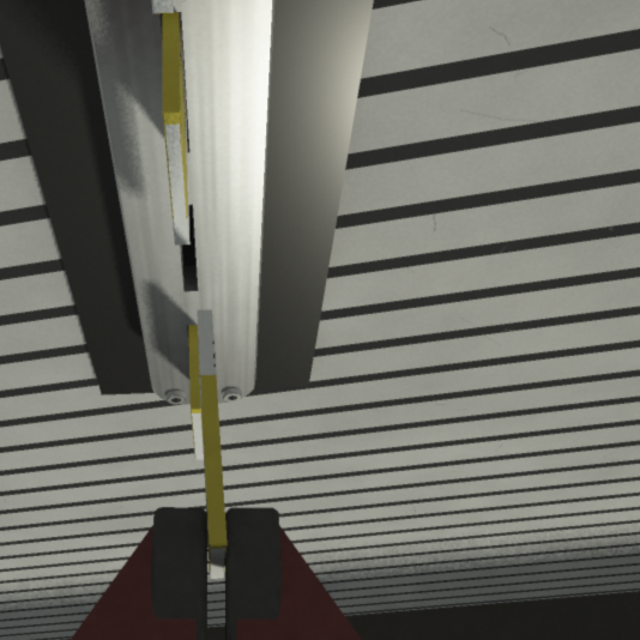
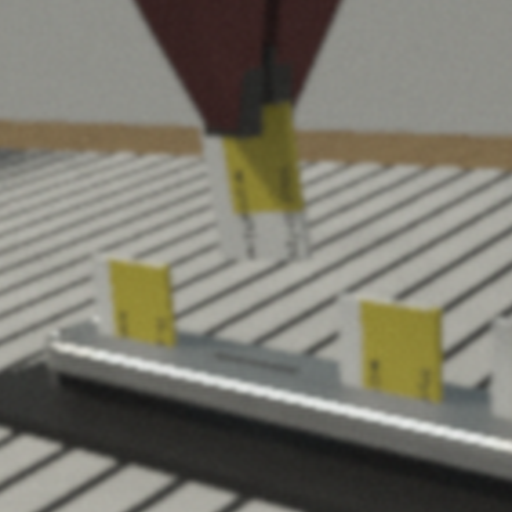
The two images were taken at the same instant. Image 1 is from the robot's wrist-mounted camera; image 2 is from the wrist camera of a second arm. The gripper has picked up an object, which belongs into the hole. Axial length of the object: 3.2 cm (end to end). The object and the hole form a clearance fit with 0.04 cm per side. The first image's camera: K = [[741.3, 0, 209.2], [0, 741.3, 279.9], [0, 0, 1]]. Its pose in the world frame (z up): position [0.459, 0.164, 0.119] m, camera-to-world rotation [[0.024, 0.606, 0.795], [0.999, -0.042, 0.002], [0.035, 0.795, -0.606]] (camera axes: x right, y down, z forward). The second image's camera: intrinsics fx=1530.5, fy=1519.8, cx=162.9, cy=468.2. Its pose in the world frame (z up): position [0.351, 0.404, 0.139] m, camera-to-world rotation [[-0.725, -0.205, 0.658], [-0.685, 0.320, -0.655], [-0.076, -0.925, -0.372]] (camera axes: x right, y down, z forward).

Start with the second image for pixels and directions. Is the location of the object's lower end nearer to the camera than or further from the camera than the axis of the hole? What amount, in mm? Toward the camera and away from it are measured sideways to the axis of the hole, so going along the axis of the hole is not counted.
6.6 mm nearer

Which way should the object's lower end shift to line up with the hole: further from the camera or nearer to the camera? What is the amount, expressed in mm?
6.6 mm further

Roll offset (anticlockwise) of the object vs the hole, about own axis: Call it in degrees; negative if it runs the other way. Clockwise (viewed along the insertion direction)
-1

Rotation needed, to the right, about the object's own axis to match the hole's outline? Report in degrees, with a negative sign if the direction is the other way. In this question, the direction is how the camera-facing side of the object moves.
1

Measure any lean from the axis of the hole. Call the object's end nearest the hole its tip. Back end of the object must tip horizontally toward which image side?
Right

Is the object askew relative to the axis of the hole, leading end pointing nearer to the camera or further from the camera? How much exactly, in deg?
4 degrees nearer

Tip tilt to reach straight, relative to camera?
4° away from the camera.

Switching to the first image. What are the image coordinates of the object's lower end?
(205, 346)

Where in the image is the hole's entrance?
(188, 251)

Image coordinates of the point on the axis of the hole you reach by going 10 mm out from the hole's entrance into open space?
(189, 295)

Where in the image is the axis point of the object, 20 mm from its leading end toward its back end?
(212, 474)

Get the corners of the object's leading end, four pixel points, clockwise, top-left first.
(197, 309), (212, 308), (211, 376), (199, 377)

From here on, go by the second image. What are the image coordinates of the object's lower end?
(266, 259)

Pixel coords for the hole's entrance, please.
(254, 362)

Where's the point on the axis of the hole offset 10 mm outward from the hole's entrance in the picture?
(252, 319)

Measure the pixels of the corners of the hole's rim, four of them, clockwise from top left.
(208, 355), (217, 352), (302, 370), (294, 373)

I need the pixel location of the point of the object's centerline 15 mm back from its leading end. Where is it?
(255, 189)

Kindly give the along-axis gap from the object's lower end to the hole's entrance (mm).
25.0

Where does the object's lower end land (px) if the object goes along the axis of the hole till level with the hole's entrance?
(272, 371)

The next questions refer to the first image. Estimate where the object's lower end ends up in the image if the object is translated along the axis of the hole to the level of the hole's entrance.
(200, 225)
